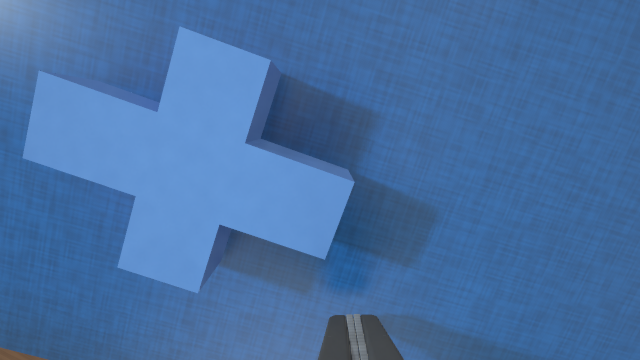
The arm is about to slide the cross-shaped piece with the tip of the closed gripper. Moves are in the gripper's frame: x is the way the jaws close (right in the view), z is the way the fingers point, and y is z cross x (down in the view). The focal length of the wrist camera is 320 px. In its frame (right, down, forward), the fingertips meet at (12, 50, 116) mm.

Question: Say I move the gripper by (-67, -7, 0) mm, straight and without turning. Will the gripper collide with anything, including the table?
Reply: No.
